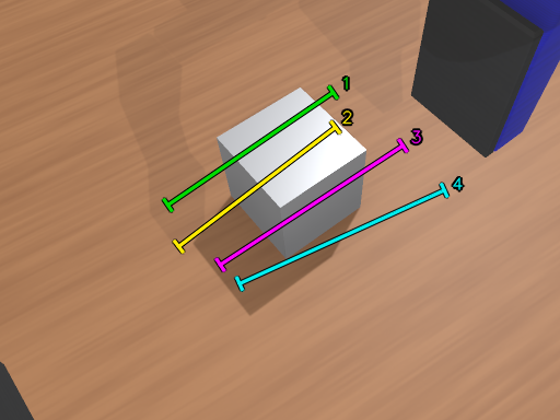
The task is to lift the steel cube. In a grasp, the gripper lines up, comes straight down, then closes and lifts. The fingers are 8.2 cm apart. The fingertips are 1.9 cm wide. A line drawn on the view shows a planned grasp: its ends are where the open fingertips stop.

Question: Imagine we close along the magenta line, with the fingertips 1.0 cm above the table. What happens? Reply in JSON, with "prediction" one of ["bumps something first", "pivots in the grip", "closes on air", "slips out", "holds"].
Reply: {"prediction": "holds"}
